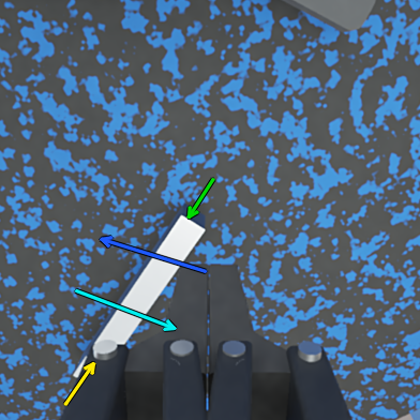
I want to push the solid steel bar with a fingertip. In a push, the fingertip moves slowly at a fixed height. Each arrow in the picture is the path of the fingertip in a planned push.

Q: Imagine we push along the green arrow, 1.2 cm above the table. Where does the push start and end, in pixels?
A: From [213, 179] to [188, 216]

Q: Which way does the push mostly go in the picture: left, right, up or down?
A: down

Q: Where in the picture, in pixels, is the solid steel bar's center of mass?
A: [138, 297]

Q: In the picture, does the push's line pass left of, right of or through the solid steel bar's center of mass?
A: Through it

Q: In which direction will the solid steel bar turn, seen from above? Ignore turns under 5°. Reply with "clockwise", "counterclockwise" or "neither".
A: neither
